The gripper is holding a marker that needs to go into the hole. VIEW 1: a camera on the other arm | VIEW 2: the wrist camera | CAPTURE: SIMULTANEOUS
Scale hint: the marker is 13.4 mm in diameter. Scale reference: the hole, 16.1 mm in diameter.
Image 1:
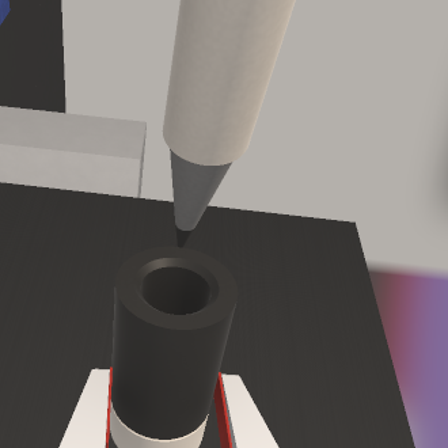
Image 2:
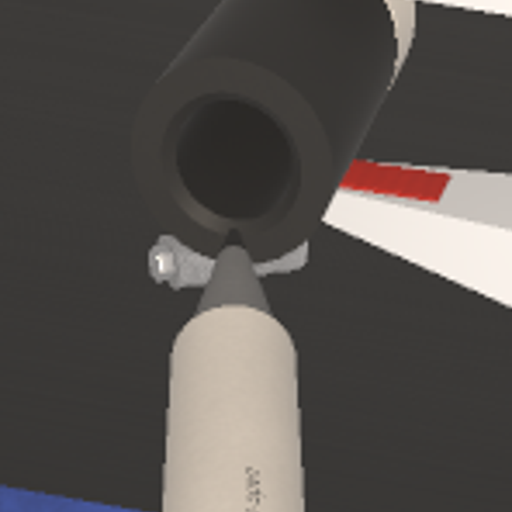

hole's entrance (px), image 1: (176, 284)
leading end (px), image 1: (180, 245)
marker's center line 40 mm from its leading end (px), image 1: (219, 75)
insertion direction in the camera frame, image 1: [-0.05, 0.75, 0.66]
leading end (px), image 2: (233, 232)
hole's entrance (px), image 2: (230, 166)
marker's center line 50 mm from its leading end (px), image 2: (233, 476)
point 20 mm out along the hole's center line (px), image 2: (184, 238)
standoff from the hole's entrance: 15.0 mm
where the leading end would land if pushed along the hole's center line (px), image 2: (265, 179)
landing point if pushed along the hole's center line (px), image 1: (173, 299)
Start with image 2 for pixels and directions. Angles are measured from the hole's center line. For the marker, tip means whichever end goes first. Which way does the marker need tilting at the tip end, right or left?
Right
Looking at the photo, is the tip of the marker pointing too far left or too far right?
It's pointing too far left.
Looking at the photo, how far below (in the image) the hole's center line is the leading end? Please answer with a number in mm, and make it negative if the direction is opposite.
1.0
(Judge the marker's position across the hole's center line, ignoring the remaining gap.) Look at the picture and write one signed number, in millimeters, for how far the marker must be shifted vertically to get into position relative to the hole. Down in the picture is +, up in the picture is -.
-1.0 mm
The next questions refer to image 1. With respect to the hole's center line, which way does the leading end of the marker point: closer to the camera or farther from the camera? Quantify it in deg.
farther, 16 deg
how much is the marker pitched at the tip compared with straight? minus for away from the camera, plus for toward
-16°
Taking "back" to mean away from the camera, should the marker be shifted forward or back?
back
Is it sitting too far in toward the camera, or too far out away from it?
Too far in toward the camera
